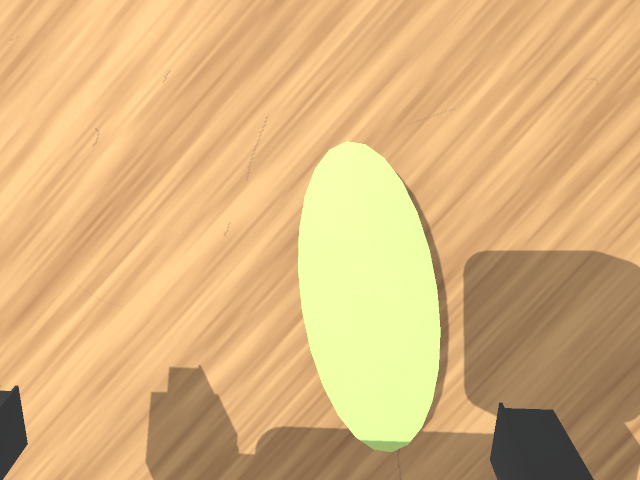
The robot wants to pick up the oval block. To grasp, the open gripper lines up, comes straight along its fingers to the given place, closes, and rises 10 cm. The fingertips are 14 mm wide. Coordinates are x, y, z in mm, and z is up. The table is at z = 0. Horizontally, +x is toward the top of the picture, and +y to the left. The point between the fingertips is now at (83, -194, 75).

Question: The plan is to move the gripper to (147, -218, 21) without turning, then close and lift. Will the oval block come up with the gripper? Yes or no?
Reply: No
